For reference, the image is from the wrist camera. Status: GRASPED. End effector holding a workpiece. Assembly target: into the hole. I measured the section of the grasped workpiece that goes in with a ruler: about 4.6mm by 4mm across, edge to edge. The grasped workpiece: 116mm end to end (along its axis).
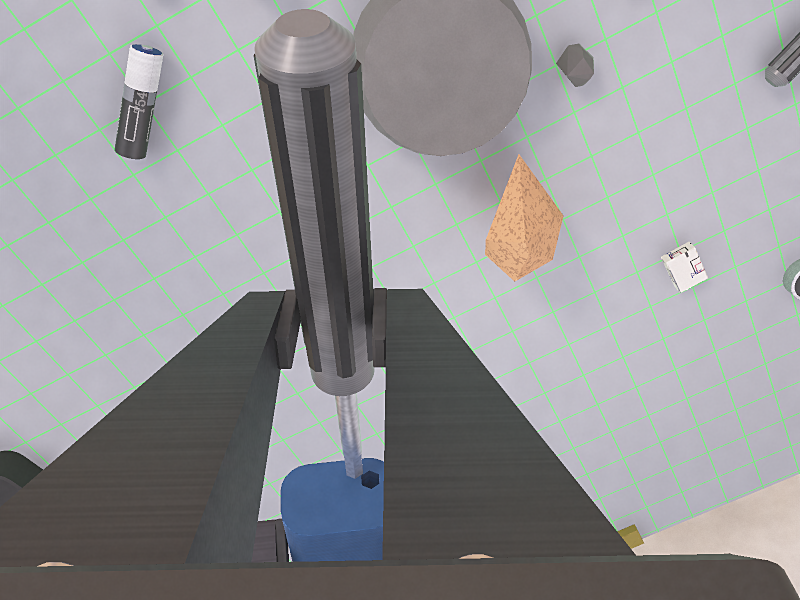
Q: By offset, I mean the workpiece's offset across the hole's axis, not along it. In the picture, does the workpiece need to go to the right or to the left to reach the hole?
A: It needs to go to the right.
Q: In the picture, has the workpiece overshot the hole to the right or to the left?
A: It has overshot to the left.
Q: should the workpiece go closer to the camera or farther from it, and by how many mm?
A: closer to the camera, 1.3 mm
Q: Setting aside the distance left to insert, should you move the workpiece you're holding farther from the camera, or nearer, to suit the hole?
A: Nearer
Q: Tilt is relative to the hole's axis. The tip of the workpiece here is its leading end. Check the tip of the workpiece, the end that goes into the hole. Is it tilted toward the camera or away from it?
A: Away from it
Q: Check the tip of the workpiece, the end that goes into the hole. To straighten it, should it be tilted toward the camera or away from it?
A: Toward the camera
